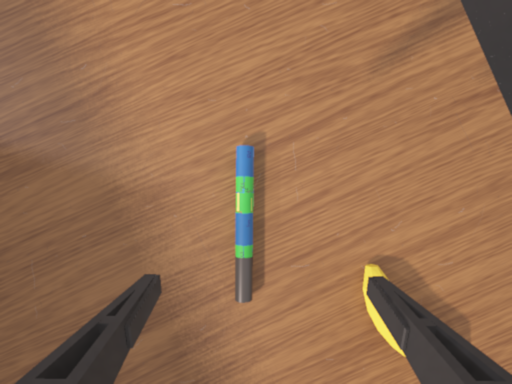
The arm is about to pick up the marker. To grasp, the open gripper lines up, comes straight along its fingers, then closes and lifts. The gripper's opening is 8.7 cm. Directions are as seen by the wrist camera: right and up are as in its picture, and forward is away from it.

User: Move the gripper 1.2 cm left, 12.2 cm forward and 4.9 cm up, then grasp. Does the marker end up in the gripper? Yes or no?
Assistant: No
